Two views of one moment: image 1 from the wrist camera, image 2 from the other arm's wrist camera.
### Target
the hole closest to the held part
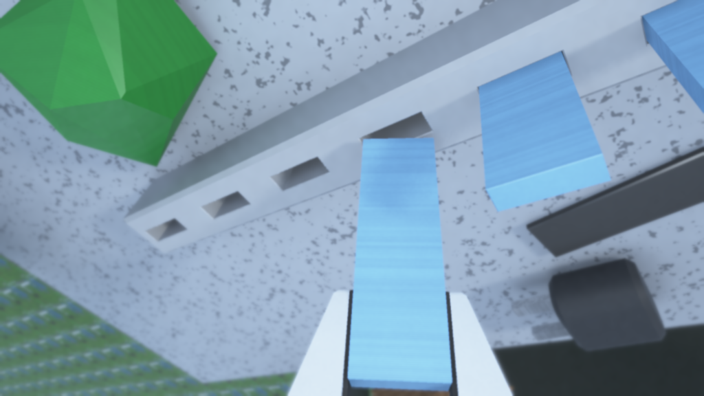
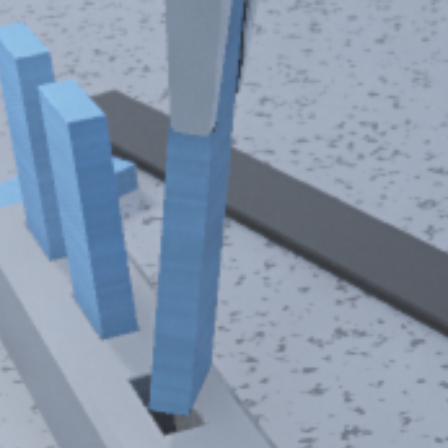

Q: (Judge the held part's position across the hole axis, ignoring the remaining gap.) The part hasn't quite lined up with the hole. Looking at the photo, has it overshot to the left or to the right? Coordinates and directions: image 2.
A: It has overshot to the right.
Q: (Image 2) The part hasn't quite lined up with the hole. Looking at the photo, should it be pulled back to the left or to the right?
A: It should be pulled back to the left.
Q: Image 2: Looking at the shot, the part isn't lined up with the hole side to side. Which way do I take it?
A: Left
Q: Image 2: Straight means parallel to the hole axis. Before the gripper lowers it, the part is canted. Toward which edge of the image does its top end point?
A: Right
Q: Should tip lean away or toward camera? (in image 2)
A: away
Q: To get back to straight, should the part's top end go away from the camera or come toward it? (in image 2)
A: Toward
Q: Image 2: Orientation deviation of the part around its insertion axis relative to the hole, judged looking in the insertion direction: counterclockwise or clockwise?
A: clockwise
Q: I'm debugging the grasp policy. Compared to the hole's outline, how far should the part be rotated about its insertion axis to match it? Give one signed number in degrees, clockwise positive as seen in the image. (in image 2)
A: -29°
